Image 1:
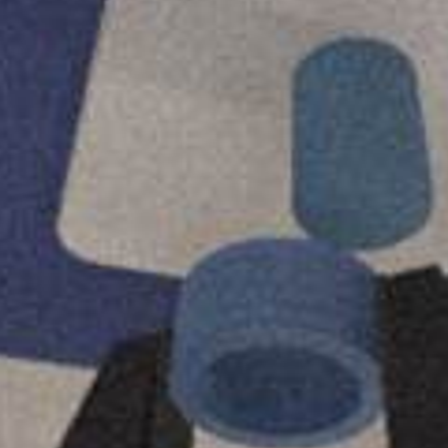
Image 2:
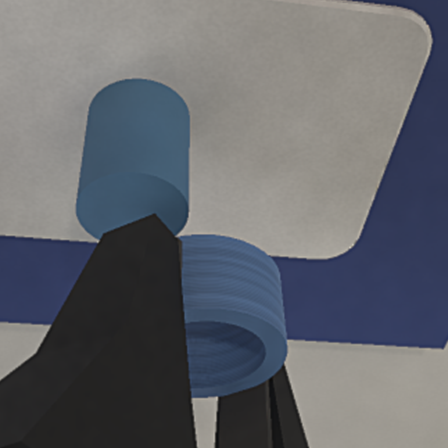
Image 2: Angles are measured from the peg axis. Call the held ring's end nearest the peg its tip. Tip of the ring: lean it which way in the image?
Right

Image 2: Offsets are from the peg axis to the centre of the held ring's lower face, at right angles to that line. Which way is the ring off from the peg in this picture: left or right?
right

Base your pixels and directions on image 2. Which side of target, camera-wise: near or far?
Far.

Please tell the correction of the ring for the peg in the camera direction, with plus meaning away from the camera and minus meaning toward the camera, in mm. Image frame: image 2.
-7.2 mm

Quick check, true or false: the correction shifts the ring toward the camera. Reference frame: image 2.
True

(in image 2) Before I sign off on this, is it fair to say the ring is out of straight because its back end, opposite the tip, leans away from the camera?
Yes
